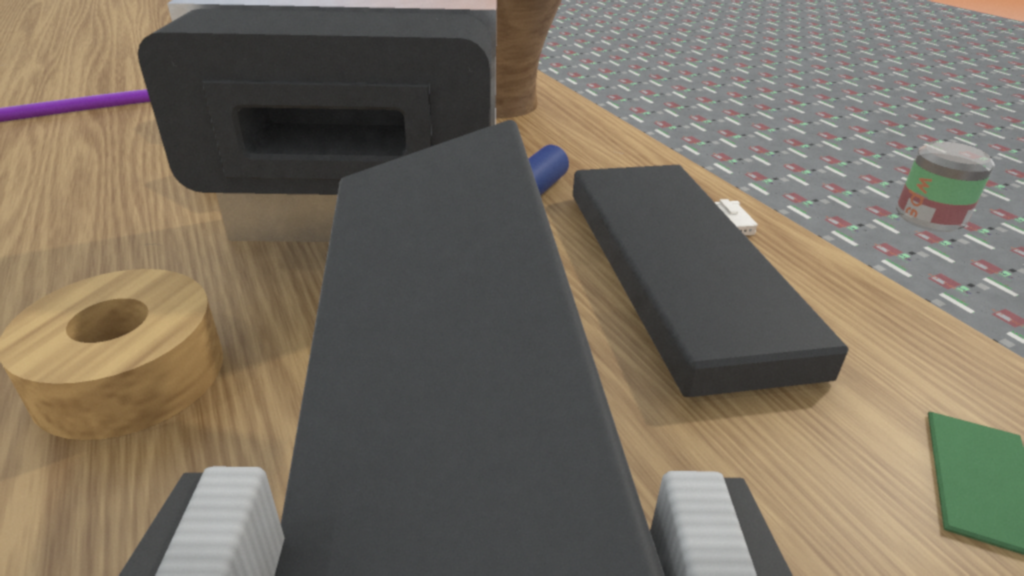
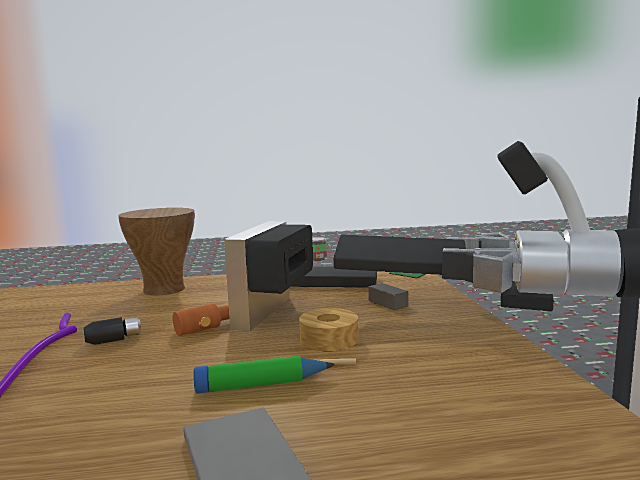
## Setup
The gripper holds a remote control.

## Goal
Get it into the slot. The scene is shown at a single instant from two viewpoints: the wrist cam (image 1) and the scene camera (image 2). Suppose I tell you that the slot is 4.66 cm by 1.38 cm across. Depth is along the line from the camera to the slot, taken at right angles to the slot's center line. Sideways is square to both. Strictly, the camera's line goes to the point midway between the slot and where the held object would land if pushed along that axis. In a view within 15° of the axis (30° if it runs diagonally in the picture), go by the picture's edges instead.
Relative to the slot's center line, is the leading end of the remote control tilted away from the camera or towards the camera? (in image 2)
towards
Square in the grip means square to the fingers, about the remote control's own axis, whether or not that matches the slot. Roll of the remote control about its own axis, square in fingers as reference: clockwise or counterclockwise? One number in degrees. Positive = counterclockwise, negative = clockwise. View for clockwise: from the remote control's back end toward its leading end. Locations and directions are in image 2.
19
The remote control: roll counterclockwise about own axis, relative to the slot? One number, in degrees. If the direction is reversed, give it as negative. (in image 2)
19
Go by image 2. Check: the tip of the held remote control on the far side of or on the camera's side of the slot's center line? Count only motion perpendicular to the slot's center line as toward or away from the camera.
far side
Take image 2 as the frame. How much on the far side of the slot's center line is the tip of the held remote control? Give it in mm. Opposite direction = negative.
32.6
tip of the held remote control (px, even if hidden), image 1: [434, 168]
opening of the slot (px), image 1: [322, 133]
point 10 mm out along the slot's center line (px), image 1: [314, 147]
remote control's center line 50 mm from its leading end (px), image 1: [442, 289]
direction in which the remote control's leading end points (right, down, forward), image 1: [-0.12, -0.60, 0.79]
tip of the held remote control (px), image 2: [336, 251]
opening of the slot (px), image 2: [298, 260]
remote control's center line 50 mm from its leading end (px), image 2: [389, 253]
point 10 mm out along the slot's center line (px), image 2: [308, 260]
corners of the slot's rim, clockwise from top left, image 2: [288, 258], [306, 247], [306, 261], [289, 274]
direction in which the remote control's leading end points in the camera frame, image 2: [-0.98, -0.04, 0.18]
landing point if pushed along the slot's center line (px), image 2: [309, 250]
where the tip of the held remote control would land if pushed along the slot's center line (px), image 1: [442, 127]
